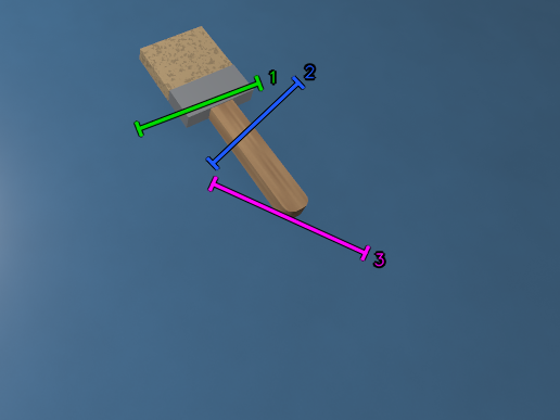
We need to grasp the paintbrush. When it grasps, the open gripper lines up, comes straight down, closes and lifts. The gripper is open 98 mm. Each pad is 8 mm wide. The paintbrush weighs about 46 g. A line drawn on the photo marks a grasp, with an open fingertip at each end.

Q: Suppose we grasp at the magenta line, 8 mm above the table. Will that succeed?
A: No.
